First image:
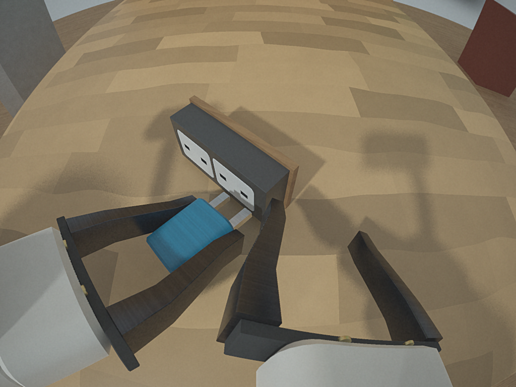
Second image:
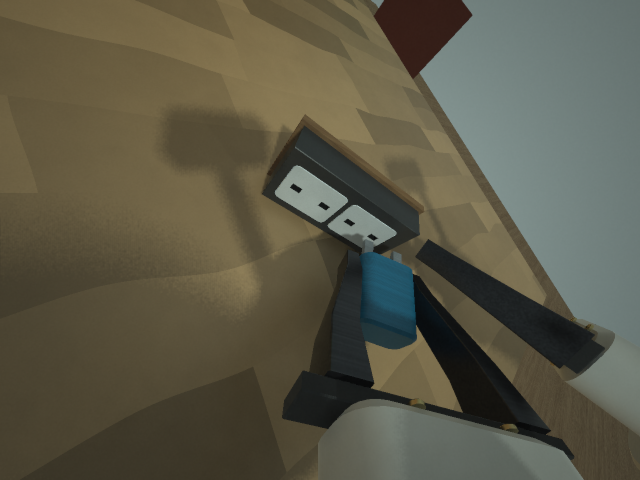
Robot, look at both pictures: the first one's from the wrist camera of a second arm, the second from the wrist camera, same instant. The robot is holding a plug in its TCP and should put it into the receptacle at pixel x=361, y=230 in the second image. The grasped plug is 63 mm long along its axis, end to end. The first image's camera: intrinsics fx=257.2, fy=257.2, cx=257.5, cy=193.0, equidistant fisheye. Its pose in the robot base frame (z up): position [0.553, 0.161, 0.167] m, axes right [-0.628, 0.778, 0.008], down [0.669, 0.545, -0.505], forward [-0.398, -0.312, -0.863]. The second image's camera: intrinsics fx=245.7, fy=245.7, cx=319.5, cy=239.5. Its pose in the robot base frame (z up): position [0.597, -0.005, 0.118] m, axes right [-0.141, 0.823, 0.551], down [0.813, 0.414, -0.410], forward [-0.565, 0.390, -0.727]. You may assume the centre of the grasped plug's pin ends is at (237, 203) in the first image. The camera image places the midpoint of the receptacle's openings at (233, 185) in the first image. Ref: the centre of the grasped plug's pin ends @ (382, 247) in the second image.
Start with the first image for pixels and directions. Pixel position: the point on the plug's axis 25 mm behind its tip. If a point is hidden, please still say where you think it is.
(209, 226)

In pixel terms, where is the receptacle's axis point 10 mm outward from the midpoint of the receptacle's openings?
(223, 194)

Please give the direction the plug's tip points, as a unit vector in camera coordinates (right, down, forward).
[0.71, -0.57, 0.42]

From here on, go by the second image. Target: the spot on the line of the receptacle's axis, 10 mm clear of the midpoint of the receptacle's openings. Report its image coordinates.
(359, 241)

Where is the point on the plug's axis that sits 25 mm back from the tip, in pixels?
(381, 277)

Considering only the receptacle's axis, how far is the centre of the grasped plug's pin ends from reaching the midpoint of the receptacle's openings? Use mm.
10.0 mm

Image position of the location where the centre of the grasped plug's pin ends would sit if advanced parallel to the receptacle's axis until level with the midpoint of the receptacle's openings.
(382, 236)

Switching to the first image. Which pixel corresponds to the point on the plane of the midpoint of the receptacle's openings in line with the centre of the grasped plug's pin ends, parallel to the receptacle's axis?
(248, 193)

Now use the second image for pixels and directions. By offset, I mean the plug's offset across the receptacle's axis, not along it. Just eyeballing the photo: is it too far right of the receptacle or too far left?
It's too far right.

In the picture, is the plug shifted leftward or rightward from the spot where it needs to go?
It's shifted rightward.

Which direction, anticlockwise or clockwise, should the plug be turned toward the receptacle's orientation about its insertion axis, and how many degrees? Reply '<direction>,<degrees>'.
clockwise,13

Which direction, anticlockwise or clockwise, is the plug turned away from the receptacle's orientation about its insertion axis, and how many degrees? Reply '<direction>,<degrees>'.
anticlockwise,13

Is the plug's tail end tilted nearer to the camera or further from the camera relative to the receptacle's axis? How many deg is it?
Nearer, 5 deg

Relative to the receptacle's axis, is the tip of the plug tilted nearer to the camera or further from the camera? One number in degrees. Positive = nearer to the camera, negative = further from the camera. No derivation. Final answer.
-5

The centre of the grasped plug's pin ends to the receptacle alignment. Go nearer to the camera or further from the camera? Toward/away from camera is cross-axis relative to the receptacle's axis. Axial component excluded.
Nearer
